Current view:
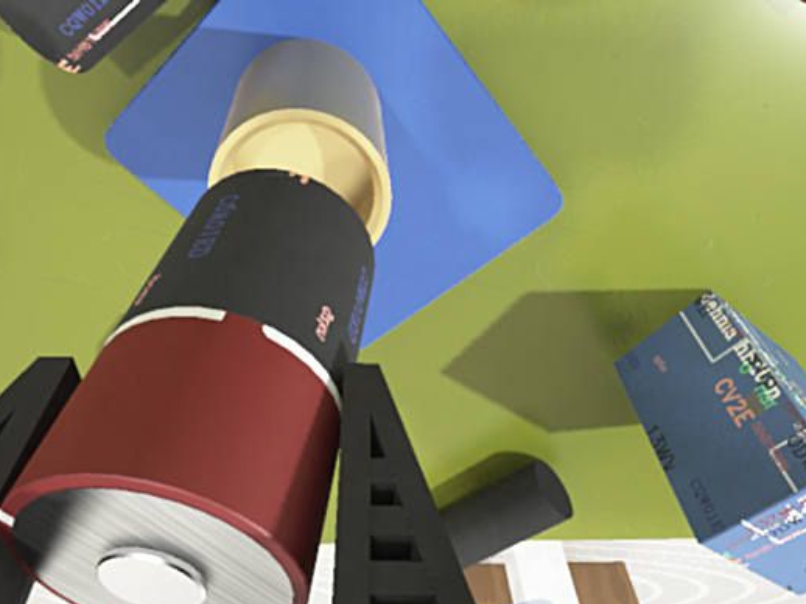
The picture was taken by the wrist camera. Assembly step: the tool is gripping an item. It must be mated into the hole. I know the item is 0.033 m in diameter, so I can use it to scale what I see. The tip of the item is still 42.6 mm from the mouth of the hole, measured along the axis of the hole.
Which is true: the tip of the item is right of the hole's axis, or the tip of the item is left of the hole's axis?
left
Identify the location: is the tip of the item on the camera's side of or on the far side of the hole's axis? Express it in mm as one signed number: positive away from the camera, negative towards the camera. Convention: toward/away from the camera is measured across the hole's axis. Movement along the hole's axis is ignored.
-12
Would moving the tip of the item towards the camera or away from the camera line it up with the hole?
away
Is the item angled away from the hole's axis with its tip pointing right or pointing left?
right
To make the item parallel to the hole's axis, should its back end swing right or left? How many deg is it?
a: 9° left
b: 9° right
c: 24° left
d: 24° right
b
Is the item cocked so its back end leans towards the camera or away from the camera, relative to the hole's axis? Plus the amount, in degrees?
2° away
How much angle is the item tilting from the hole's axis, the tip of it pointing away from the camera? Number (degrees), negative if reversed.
-2
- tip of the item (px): [281, 256]
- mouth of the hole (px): [300, 200]
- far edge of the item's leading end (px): [275, 327]
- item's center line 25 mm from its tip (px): [244, 350]
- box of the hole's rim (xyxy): [225, 127, 374, 263]
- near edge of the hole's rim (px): [308, 127]
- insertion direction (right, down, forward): [-0.03, -0.68, 0.73]
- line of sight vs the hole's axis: 28°
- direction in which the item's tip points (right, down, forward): [0.13, -0.68, 0.72]
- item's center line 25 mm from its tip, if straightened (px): [270, 350]
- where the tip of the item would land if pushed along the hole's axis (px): [294, 152]
